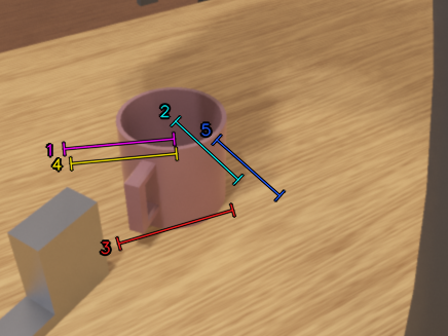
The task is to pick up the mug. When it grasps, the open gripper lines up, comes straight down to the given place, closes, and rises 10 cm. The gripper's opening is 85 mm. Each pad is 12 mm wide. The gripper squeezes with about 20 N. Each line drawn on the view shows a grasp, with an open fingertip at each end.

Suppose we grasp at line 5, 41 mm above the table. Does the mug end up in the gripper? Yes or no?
No
